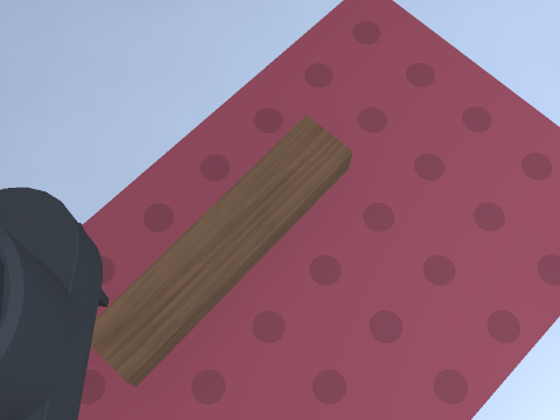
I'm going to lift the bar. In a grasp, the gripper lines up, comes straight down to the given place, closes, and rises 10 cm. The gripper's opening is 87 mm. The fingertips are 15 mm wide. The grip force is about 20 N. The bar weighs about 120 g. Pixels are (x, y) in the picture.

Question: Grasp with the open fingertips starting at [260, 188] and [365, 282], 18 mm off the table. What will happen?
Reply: A finger hits the bar on the way in.
